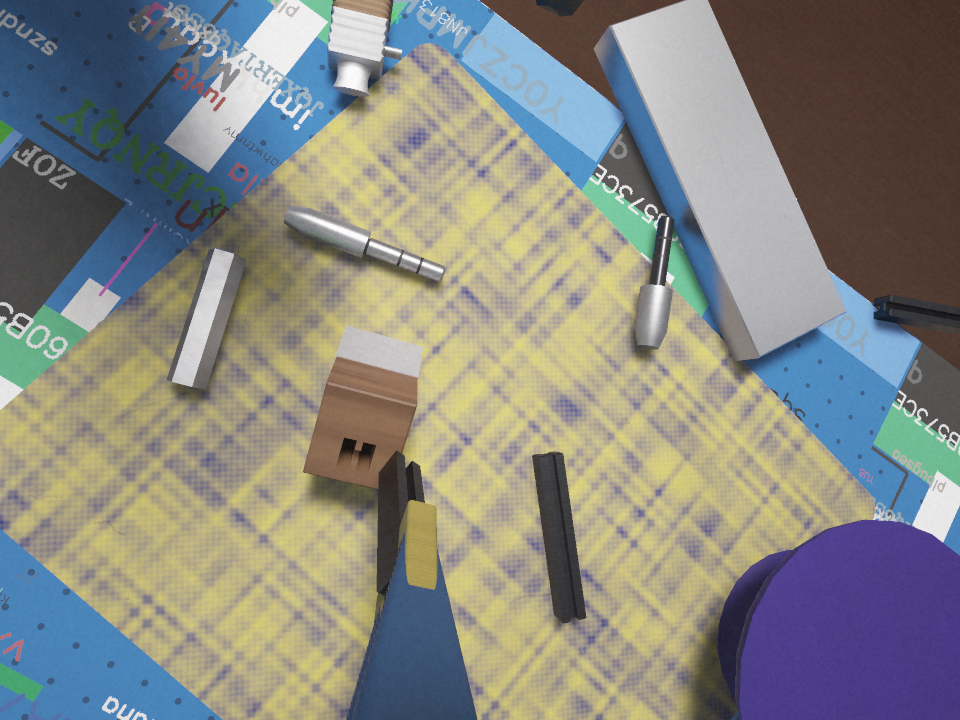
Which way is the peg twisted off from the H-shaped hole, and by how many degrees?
Clockwise, 21°
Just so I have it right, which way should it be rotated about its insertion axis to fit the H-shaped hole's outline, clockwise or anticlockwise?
Anticlockwise
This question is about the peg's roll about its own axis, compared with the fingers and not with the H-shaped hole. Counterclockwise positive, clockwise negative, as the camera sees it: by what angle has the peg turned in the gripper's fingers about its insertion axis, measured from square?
-21°
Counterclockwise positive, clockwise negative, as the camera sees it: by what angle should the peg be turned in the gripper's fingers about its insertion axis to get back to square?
21°
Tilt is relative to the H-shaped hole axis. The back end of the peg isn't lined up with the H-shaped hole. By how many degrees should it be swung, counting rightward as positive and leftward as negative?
-3°
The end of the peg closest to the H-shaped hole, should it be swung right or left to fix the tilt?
It should be swung right.
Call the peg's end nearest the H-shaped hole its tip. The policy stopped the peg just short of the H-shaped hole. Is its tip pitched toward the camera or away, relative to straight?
Its tip is pitched away from the camera.
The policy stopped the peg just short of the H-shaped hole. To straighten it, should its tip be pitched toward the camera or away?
Its tip should be pitched toward the camera.
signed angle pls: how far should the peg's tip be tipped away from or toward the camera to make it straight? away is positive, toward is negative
-3°
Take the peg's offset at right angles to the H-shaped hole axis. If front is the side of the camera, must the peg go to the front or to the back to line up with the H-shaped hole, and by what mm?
To the front, 2.3 mm.
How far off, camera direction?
2.3 mm too far from the camera.
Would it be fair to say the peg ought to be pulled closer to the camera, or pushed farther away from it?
pulled
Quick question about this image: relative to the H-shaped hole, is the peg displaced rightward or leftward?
It's displaced rightward.
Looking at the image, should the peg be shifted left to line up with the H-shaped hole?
Yes
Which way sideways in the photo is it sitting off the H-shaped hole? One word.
right
